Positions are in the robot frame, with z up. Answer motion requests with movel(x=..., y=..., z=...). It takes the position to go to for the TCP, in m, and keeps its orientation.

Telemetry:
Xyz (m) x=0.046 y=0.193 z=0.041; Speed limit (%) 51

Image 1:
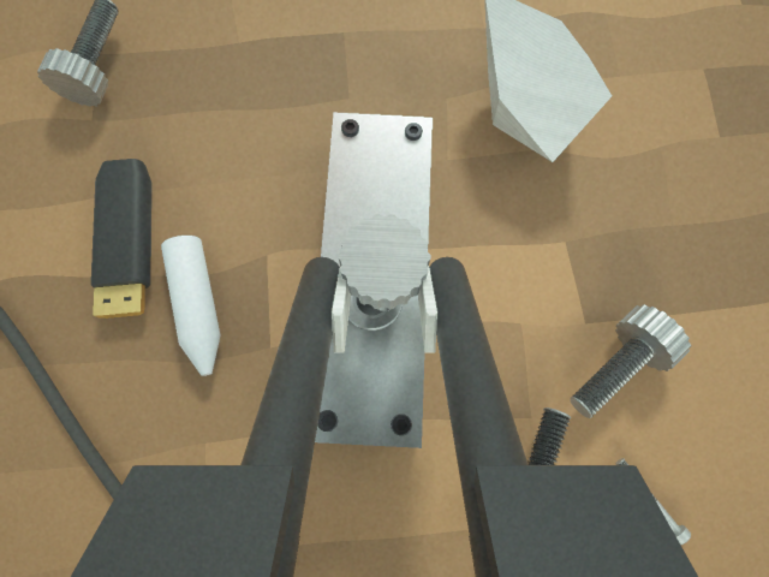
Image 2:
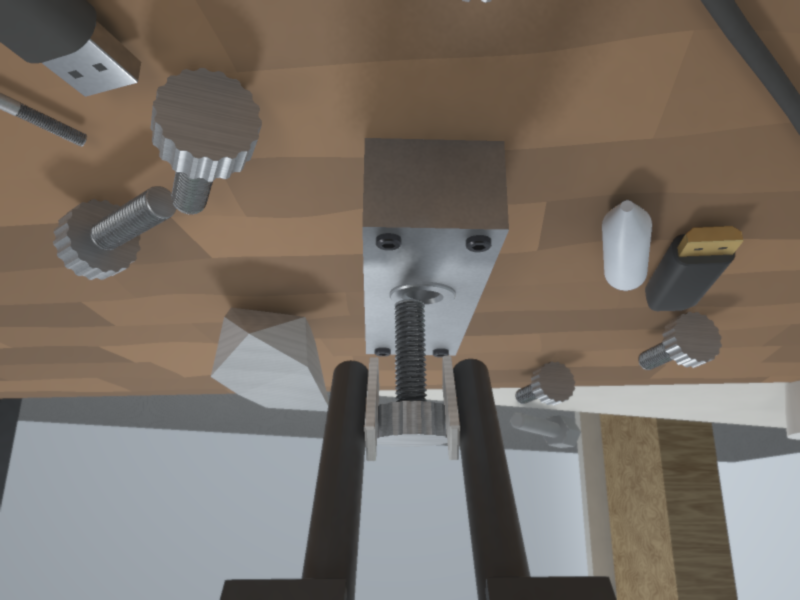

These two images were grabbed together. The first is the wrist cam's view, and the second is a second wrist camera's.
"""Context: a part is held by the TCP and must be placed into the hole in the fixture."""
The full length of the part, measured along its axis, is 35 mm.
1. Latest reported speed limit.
51%

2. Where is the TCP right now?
x=0.046 y=0.193 z=0.041
